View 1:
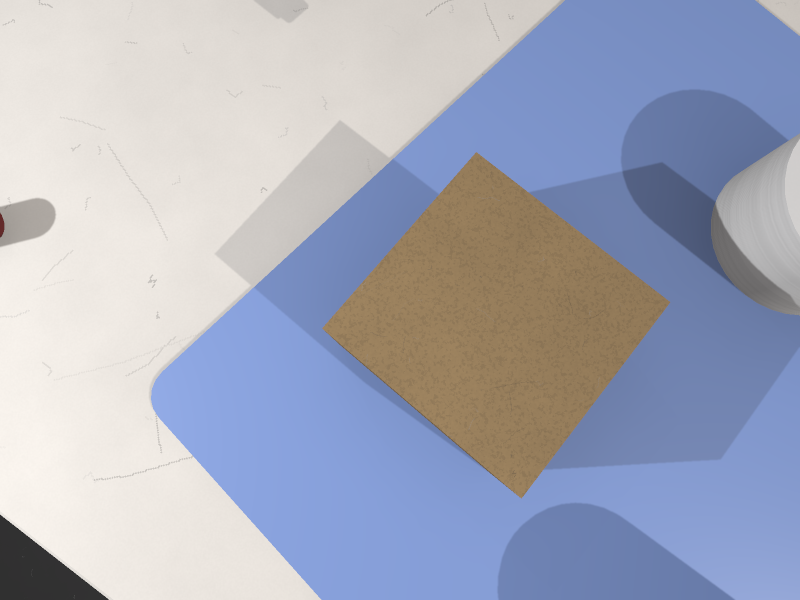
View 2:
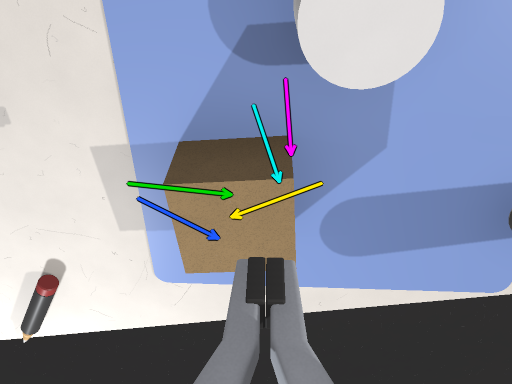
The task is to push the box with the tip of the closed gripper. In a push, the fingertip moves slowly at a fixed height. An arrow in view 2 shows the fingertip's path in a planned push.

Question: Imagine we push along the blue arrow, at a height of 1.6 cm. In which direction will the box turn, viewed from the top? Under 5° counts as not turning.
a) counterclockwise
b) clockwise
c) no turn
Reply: a
